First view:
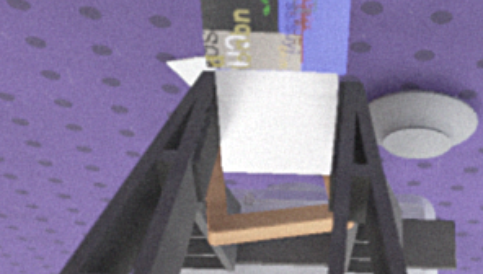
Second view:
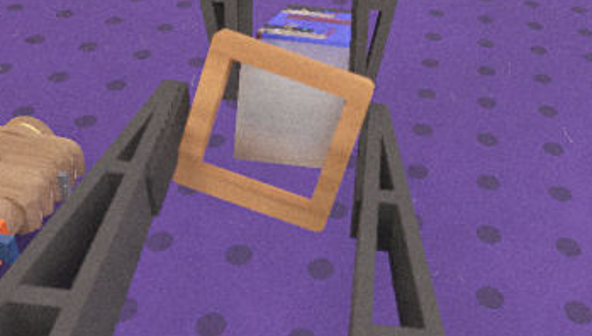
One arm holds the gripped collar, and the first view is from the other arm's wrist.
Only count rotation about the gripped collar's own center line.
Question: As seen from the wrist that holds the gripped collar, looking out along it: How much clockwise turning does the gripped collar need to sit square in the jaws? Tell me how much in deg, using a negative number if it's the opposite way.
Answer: -13
